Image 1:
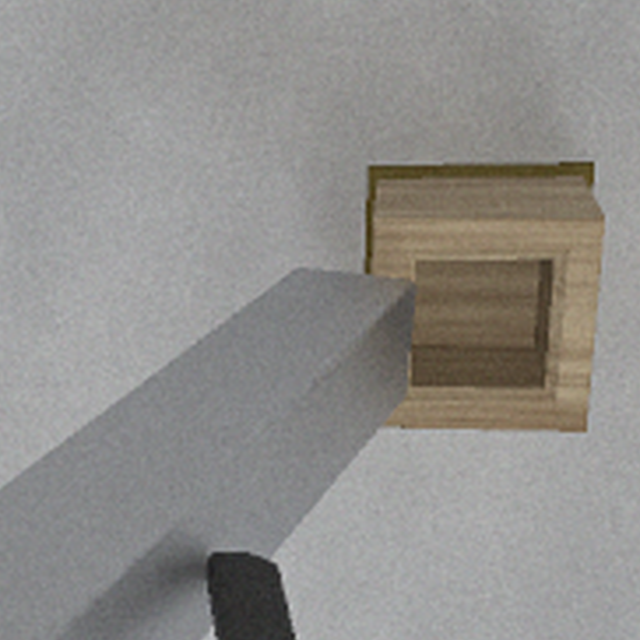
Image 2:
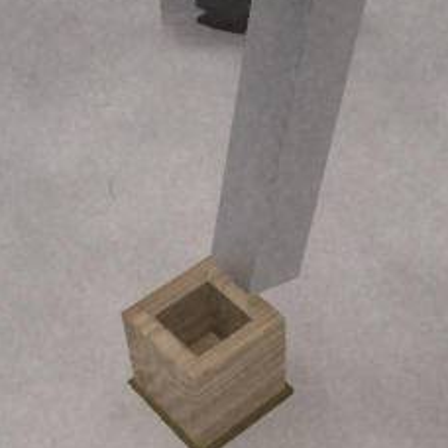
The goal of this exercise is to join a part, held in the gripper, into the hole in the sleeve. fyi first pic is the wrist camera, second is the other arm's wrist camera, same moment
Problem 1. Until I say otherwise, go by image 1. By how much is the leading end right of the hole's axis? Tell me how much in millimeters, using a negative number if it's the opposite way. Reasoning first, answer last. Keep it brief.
Leading end at (348, 334), hole at (481, 327)
Gap along the axis ≈ 3.9 mm
Pushed straight in, it lands at (349, 326)
Its miss has a component of 131.2 px left
Scale that way ≈ 8.57 px/mm
Offset = 131.2 / 8.57 = 15.3 mm
So: -15.3

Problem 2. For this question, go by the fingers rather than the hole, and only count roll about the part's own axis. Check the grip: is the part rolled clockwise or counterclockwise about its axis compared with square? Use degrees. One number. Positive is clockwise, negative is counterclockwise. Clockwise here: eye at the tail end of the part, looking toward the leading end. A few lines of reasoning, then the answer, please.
Across its leading end, its midline runs from (288, 327) to (411, 342)
Square in the fingers, that would run from (288, 326) to (411, 343)
So it's rolled about 1° counterclockwise
So: -1

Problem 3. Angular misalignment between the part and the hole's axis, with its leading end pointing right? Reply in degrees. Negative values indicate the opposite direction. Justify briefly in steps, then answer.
Leading end at (348, 334)
50 mm back along its center line: (197, 477)
If it were straight, that would be at (327, 484)
The difference has a component of 131.4 px left
At about 11.02 px/mm, that's 131.4 / 11.02 = 11.9 mm
Its tail end leans asin(11.9 / 50) = 14° that way, so its leading end points right
So: 14
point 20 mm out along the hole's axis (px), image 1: (488, 376)
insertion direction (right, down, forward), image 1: [0.22, -0.38, 0.90]
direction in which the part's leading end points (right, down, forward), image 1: [0.45, -0.37, 0.82]
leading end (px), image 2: (254, 267)
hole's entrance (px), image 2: (202, 314)
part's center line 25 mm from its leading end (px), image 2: (273, 172)
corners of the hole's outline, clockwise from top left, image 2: (152, 312), (207, 276), (253, 315), (197, 354)
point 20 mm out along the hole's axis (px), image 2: (197, 251)
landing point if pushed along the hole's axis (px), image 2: (254, 279)

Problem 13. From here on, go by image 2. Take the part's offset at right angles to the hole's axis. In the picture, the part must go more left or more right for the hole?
More left

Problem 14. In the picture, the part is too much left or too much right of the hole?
Too much right
